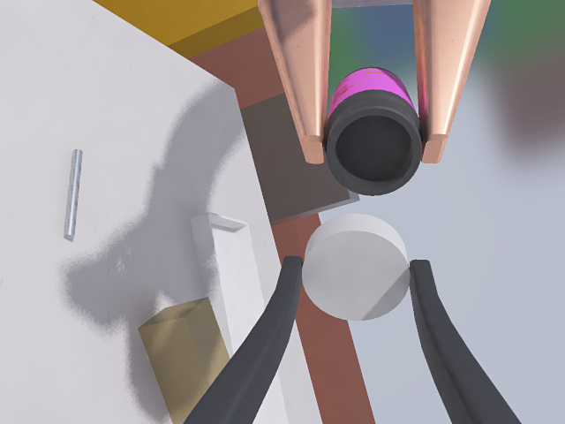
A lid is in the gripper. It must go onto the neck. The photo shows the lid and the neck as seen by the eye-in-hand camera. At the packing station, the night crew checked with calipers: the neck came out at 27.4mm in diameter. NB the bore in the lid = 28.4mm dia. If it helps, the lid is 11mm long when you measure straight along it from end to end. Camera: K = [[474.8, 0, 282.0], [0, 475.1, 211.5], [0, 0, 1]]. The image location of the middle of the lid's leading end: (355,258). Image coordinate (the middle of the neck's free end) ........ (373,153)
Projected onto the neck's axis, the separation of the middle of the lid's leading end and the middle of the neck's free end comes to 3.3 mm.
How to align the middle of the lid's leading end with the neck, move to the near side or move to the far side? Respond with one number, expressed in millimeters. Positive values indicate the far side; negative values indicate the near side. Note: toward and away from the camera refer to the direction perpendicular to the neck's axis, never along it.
-33.2
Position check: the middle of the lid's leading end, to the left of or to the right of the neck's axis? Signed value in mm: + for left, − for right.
6.1
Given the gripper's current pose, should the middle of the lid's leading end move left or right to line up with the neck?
Right
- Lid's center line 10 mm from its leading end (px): (354,275)
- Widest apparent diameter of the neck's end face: 92 px
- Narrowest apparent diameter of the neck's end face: 86 px
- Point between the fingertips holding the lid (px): (355,268)
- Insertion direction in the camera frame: [0.14, -0.43, 0.89]
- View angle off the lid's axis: 31°
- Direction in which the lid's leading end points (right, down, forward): [0.14, -0.43, 0.89]
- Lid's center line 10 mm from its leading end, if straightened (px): (354,275)
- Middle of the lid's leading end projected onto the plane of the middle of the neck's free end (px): (355,252)
